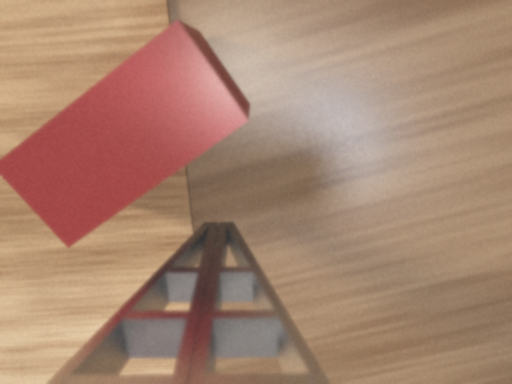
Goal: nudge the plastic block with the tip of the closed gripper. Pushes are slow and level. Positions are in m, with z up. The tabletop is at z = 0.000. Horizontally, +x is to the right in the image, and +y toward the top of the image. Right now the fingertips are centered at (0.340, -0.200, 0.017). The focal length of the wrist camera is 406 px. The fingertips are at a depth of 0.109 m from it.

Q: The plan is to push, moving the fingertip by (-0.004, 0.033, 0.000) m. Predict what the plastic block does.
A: It slides, and turns counterclockwise by about 30° (seen from above).

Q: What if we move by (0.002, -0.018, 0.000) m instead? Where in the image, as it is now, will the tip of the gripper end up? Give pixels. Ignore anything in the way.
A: (229, 290)

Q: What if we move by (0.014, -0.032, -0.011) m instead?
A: (269, 307)

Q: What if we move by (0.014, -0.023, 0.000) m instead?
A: (268, 305)
